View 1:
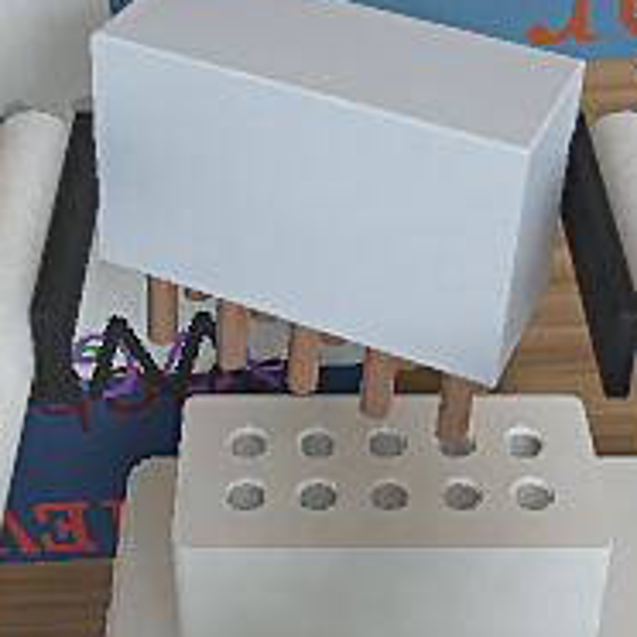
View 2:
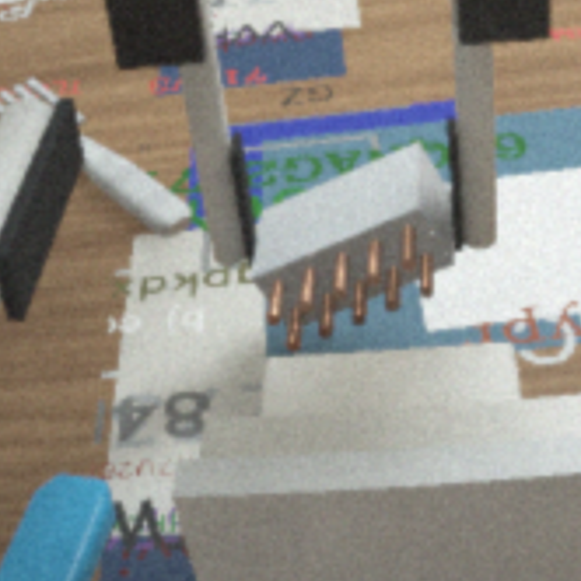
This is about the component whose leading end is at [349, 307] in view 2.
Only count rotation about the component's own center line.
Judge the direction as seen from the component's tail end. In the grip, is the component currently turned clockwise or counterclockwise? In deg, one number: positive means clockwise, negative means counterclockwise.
24

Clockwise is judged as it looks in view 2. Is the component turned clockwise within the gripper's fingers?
no
